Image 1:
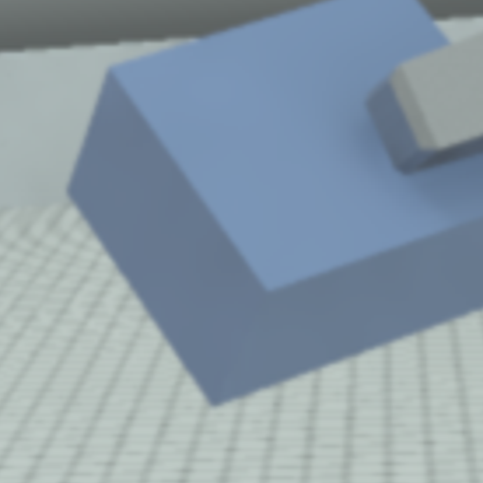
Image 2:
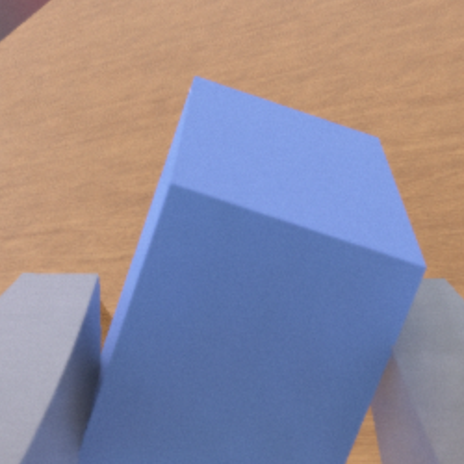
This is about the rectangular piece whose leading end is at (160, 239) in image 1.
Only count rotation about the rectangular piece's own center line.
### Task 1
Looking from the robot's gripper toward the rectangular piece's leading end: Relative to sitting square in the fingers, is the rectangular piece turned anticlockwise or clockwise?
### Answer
clockwise
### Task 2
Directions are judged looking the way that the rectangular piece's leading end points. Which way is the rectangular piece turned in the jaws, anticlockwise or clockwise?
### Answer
clockwise
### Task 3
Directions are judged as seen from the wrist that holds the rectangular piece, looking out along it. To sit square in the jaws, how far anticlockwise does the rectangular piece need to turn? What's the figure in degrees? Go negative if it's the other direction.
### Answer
+18
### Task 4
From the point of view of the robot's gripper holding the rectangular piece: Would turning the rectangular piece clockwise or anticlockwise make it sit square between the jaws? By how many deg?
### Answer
18 deg anticlockwise
